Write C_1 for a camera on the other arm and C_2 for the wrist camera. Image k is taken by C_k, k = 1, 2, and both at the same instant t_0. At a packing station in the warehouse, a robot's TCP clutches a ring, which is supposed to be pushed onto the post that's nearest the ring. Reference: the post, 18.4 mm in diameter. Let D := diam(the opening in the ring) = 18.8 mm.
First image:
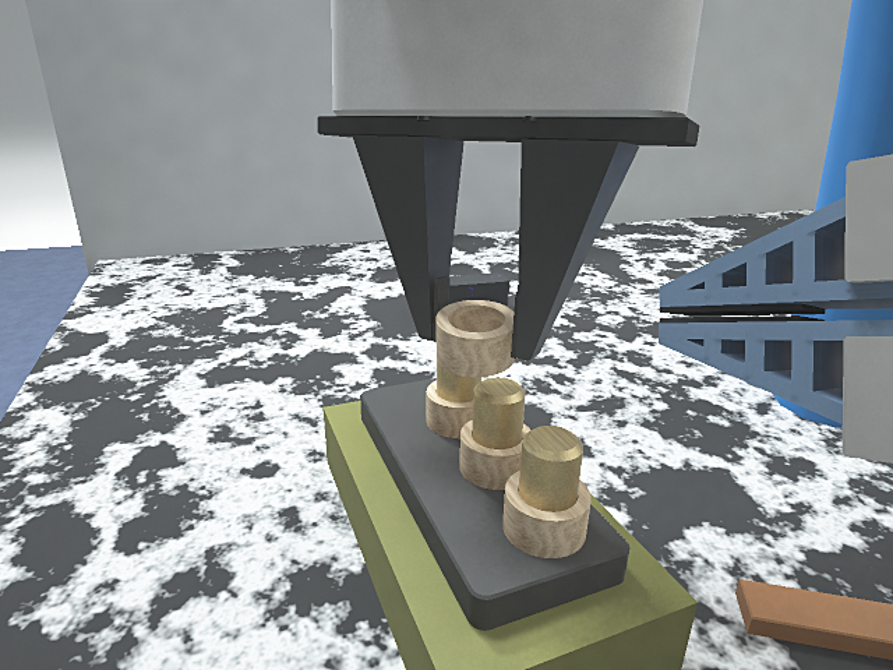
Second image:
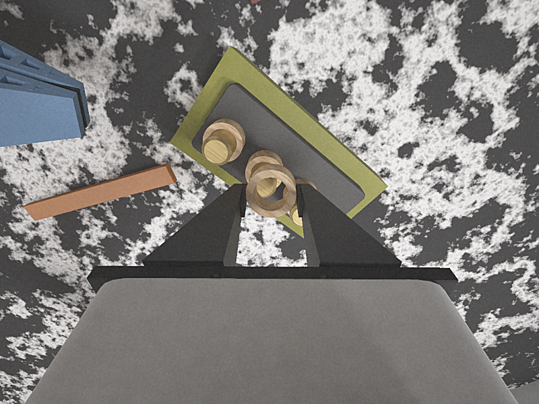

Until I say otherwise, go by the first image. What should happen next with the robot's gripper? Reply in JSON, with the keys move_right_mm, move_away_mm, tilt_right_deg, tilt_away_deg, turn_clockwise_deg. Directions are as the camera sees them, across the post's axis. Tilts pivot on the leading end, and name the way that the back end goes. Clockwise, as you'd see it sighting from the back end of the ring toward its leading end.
{"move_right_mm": 8.8, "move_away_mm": 2.6, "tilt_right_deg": 1, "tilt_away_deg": 7, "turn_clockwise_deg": 0}
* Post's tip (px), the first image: (499, 386)
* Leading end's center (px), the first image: (475, 355)
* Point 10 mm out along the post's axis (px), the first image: (501, 360)
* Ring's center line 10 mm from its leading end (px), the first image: (476, 330)
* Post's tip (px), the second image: (262, 186)
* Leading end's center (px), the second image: (272, 186)
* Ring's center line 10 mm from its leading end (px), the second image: (271, 191)
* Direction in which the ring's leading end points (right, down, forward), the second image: [0.08, -0.36, 0.93]
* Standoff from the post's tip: 12.7 mm
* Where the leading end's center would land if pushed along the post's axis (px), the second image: (273, 177)
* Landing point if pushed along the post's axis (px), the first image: (474, 388)
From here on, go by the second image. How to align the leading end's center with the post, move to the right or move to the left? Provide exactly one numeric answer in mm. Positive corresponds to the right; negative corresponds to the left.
-6.3
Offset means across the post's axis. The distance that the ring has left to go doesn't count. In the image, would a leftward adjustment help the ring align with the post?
Yes
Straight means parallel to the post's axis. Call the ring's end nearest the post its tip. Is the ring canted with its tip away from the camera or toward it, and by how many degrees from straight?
Tip away from the camera, 7°
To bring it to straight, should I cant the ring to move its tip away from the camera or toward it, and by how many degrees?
Tip toward the camera, 7°
